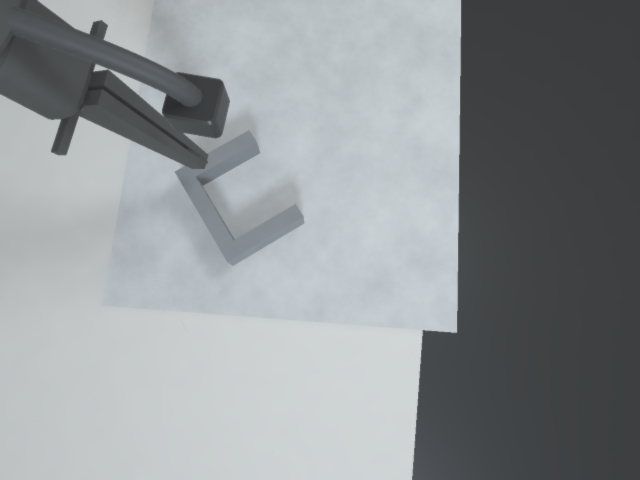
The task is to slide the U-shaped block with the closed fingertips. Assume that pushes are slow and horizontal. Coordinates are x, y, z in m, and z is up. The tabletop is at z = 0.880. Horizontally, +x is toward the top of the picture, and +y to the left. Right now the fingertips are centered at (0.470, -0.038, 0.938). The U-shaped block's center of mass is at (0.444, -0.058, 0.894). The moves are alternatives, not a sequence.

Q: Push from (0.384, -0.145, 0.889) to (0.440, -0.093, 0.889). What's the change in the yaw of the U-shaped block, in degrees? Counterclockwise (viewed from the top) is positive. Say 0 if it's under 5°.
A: 14

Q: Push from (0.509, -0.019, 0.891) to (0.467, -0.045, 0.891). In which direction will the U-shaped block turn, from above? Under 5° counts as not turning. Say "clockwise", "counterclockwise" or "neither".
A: neither

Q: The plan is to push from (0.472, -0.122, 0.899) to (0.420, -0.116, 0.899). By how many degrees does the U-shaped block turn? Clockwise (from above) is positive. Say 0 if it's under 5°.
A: 17

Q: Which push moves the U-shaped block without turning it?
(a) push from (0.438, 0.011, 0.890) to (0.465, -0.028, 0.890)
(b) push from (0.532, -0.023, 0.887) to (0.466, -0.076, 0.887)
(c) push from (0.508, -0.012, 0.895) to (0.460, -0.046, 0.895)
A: (c)

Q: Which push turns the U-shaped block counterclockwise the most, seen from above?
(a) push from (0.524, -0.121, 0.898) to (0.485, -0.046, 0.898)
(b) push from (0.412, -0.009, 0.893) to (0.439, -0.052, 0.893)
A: (a)

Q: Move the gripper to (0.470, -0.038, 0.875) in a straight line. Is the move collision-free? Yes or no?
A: No

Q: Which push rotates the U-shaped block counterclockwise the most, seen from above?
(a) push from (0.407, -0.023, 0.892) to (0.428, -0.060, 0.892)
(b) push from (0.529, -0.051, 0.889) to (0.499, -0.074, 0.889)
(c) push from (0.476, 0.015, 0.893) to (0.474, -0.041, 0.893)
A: (a)
